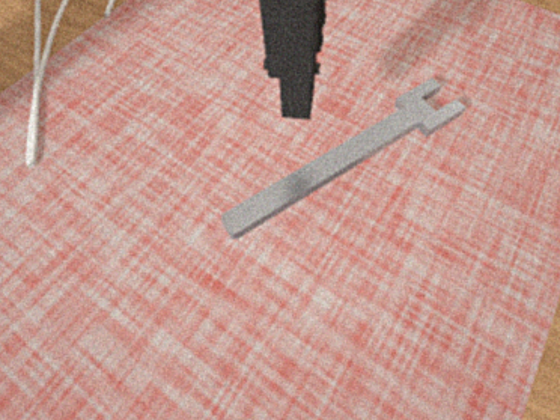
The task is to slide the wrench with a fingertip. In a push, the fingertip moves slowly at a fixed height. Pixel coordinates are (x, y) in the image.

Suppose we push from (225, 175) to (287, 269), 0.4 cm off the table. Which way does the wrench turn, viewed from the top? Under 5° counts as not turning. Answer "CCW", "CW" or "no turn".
CCW

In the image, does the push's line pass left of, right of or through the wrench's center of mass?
Left of it

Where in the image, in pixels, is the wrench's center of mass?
(357, 149)

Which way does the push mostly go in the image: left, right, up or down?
down
